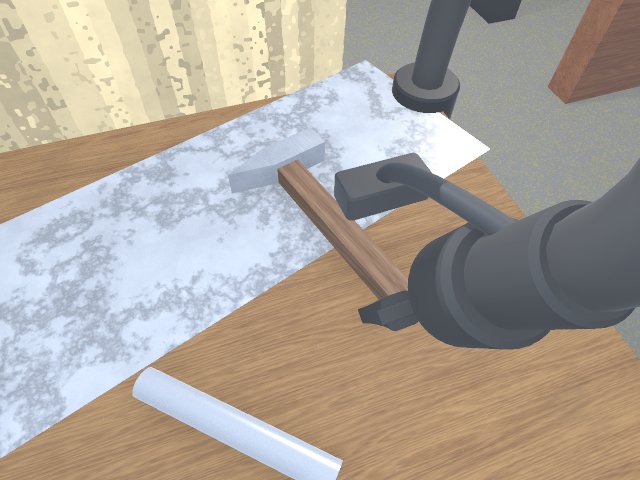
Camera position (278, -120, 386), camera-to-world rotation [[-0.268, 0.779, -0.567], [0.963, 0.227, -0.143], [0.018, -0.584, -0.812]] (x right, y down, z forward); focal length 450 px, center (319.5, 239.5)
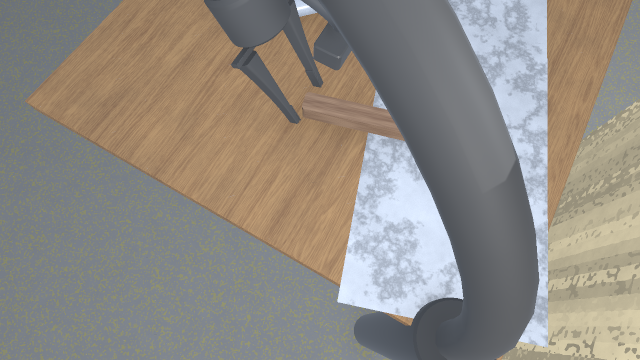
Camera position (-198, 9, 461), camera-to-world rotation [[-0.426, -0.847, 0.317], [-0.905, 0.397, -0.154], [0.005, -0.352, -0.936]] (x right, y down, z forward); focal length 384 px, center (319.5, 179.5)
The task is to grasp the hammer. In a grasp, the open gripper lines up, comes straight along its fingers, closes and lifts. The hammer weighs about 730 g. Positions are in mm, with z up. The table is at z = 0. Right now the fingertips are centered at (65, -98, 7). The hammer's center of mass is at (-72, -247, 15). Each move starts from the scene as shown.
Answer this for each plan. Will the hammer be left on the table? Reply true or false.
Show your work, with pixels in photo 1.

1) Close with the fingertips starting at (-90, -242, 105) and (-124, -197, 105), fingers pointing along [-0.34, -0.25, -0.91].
Open fingertips: (295, 90) and (347, 78)
Their height above the table: 105 mm
Way in: clear.
Between the pads: nothing. They close 189 mm to the side of it.
Answer: true

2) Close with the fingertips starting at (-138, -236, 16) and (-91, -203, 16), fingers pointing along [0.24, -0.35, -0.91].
Open fingertips: (314, 130) and (330, 161)
Their height above the table: 16 mm
Way in: clear.
The fingers overlap it by 12 mm from their tips.
They meet a corner or a slope.
That's too steep for friction to hold.
Answer: true
